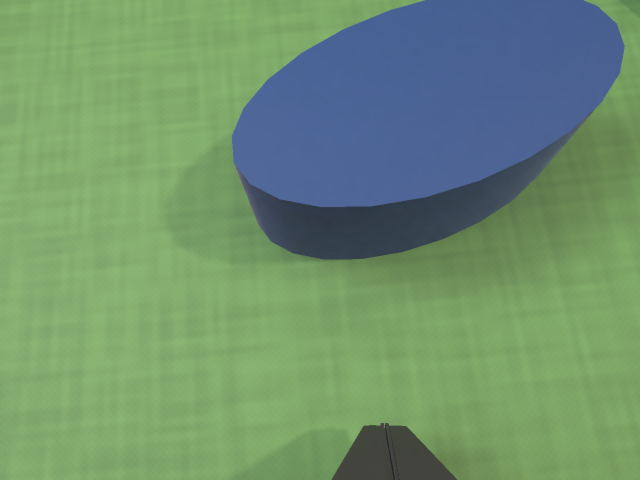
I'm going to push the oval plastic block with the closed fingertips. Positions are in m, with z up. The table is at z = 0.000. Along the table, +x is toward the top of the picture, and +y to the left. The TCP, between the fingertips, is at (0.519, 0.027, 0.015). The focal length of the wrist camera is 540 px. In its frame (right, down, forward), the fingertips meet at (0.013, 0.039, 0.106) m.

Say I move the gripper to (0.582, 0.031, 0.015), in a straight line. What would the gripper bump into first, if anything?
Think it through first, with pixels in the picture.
Path of the gripper's tip: (384, 436) to (356, 149)
Height above the table: 0.015 m to 0.015 m
After 0.039 m, a finger hits the oval plastic block at (362, 236).
Answer: The oval plastic block
